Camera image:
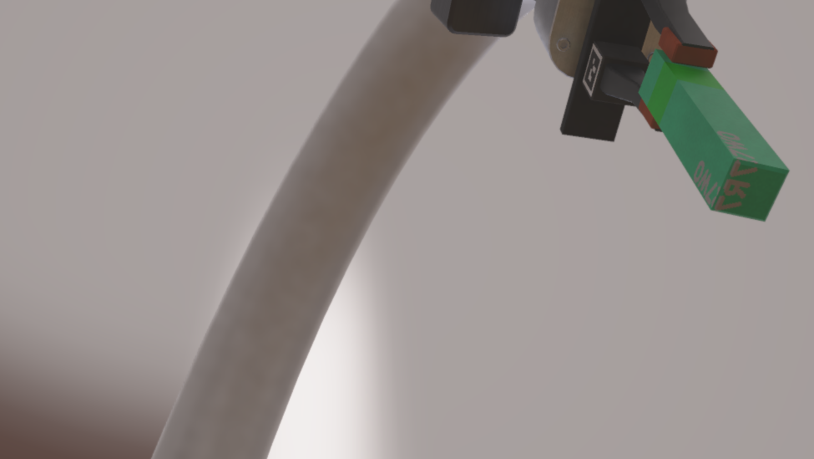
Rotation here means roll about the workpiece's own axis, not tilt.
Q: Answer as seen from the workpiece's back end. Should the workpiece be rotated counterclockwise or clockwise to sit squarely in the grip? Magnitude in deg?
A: 4 degrees clockwise
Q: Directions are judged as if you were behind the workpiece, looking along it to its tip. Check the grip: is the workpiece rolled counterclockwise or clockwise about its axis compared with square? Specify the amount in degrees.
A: 4 degrees counterclockwise
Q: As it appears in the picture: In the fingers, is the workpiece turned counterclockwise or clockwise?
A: Clockwise
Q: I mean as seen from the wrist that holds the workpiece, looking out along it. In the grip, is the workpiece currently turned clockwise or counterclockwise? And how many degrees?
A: 4 degrees counterclockwise
